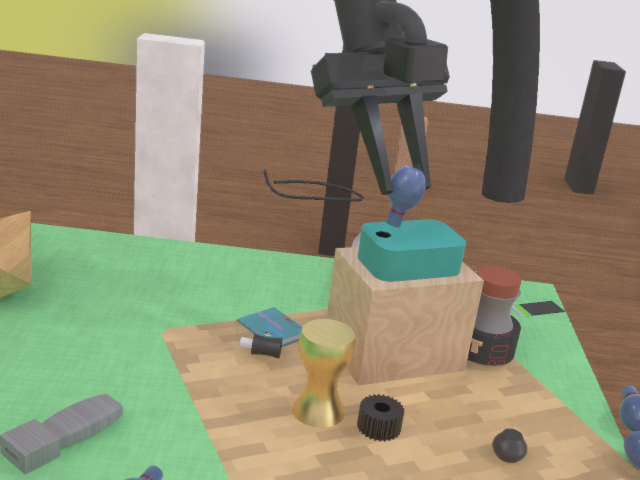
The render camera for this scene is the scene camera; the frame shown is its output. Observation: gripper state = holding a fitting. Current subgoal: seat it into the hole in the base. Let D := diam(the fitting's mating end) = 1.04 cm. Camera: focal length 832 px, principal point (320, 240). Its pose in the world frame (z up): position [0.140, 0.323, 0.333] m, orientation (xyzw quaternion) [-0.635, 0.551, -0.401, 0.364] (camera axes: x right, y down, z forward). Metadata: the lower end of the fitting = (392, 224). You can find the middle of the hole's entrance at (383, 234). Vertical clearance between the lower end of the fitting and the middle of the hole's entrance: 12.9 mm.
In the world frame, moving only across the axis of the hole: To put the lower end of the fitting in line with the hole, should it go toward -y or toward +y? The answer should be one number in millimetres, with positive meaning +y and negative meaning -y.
5
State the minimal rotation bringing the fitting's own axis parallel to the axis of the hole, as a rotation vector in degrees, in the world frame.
[-12, -9, 0]
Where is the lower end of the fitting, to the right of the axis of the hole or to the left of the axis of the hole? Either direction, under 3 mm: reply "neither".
Right
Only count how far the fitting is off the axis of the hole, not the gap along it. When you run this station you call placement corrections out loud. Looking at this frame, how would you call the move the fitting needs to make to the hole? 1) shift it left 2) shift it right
1
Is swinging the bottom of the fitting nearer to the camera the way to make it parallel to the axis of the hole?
No
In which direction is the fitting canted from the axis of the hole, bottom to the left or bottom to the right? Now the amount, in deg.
11.4 degrees left
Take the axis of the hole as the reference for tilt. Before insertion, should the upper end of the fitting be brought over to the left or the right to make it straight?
left
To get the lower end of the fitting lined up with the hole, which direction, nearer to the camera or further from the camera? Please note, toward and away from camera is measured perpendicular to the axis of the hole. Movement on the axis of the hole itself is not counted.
Further
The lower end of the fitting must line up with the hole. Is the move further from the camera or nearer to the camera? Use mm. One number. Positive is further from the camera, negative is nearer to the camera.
10
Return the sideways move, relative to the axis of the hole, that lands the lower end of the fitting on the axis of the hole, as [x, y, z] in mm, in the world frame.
[10.8, 4.8, 0.0]
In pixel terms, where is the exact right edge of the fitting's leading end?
(399, 227)
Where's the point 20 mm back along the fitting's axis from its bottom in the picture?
(403, 197)
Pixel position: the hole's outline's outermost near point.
(382, 237)
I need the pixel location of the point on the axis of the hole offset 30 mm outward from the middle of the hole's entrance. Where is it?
(389, 194)
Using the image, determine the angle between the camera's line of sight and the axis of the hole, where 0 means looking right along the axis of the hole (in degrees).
66.5
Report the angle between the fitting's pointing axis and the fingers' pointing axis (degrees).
38.3
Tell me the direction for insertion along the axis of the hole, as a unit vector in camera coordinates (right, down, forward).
[-0.11, 0.90, 0.41]
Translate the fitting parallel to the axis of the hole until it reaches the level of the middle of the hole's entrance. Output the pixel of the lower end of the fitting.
(390, 241)
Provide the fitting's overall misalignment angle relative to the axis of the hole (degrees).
15.1
